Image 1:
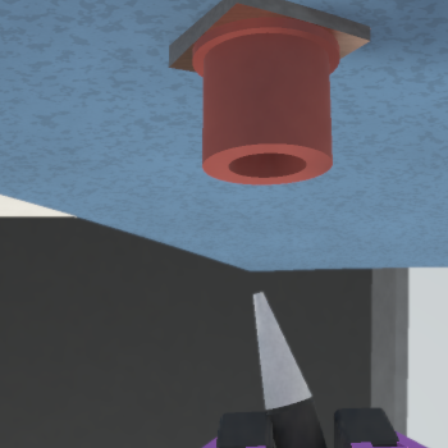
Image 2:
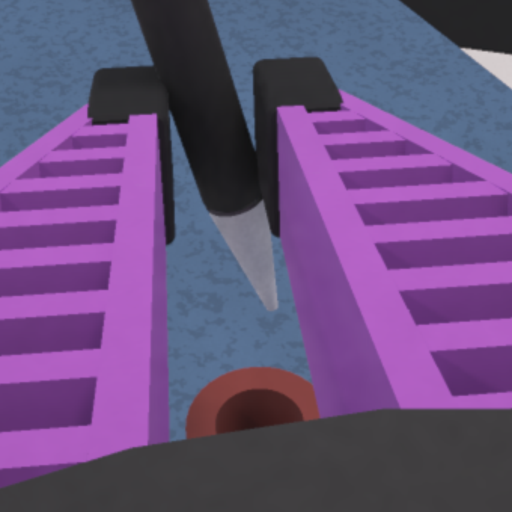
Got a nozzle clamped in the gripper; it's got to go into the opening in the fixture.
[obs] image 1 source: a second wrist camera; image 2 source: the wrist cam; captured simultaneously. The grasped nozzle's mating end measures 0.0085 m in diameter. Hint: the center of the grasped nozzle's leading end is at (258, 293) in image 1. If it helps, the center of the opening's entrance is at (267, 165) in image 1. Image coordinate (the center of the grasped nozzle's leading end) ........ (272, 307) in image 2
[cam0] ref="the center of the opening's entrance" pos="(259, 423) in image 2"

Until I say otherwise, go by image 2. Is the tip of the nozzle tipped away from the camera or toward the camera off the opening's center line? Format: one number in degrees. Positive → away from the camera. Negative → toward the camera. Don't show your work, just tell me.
-4.0

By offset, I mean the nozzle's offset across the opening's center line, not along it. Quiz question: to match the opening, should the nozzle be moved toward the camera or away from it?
Toward it

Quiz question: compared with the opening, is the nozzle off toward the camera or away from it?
Away from it

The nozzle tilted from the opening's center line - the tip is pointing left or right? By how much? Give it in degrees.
Right, 14.4°

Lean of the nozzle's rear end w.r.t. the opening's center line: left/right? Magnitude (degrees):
Left, 14.4°
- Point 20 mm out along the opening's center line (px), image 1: (269, 274)
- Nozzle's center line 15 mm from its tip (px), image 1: (280, 374)
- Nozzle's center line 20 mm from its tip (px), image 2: (235, 197)
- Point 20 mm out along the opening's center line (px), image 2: (259, 334)
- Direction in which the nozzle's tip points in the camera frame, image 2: [0.25, 0.82, 0.52]
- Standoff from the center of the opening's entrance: 22.9 mm
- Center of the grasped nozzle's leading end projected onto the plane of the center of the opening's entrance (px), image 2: (271, 410)
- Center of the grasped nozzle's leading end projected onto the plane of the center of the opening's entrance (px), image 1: (255, 170)
